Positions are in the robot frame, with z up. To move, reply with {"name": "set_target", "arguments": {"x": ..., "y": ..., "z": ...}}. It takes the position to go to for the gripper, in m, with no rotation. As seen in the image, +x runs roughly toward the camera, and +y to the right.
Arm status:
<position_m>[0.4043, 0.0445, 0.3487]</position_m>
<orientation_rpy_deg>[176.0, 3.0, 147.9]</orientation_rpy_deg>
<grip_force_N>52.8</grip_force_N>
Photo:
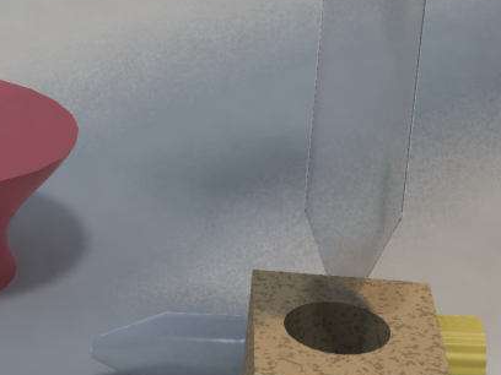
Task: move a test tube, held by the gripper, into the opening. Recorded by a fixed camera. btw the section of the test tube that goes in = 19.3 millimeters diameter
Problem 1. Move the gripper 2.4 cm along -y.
{"name": "set_target", "arguments": {"x": 0.4043, "y": 0.0205, "z": 0.3487}}
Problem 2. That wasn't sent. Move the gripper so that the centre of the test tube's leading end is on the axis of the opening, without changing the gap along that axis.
{"name": "set_target", "arguments": {"x": 0.4089, "y": 0.0440, "z": 0.3487}}
